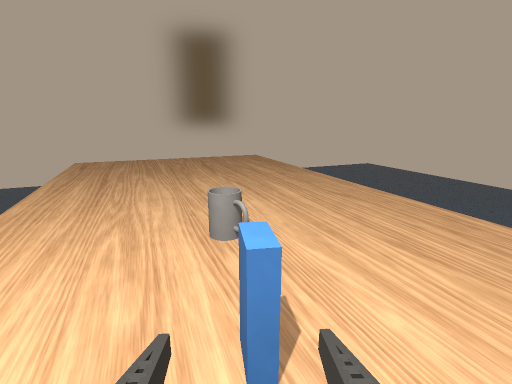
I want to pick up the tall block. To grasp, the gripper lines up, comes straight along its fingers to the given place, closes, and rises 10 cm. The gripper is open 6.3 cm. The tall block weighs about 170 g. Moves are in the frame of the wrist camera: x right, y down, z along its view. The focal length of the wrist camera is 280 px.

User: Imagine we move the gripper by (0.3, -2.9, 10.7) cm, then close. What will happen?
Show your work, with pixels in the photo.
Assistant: Open fingertips: (215, 235) and (293, 234)
Their height above the table: 13.0 cm
Way in: clear.
The fingers overlap it by 2.2 cm from their tips.
Width at the pads: 2.8 cm
Once gripped, the pads press on it head-on.
Weight: about 170 g
Center of mass: (257, 301)
The pads can hold that.
Answer: It's held firmly, and lifts cleanly.

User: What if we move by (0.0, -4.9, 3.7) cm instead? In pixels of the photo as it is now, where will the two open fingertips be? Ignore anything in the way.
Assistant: (191, 218) and (303, 217)

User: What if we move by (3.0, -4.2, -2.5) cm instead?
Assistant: (239, 257) and (425, 254)
